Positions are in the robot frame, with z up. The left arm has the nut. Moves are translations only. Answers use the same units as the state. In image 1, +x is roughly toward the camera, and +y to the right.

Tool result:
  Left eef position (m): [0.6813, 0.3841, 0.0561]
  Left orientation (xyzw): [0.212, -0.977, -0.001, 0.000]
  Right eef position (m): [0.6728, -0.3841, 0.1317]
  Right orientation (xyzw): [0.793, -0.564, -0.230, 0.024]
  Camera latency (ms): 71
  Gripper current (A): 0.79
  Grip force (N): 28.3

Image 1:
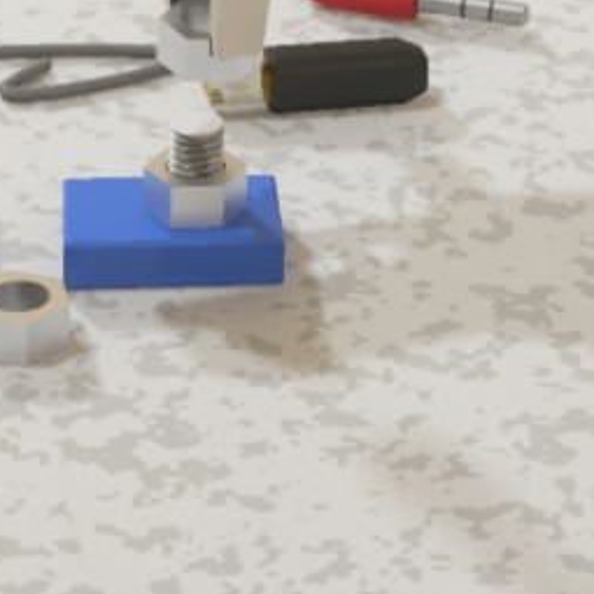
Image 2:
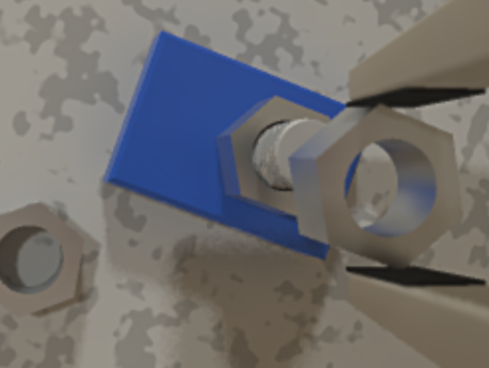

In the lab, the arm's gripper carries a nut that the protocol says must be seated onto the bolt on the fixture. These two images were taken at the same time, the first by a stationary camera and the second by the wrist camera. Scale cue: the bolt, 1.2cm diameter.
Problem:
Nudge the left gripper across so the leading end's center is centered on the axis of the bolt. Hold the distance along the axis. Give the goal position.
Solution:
[0.6767, 0.3817, 0.0561]
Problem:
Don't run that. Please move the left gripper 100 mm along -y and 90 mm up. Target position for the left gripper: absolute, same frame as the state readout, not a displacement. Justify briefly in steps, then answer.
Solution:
Now at [0.6813, 0.3841, 0.0561]
Move by [0.0000, -0.1000, 0.0900]
x: 0.6813 + 0.0000 = 0.6813
y: 0.3841 - 0.1000 = 0.2841
z: 0.0561 + 0.0900 = 0.1461
So: [0.6813, 0.2841, 0.1461]
